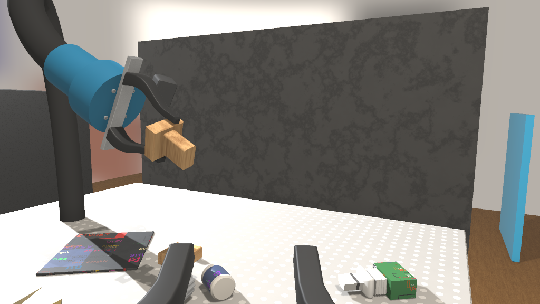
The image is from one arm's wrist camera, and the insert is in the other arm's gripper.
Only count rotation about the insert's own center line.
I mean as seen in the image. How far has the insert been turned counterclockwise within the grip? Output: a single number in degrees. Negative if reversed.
+19

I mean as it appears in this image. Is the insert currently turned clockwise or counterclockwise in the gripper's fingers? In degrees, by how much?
19 degrees counterclockwise
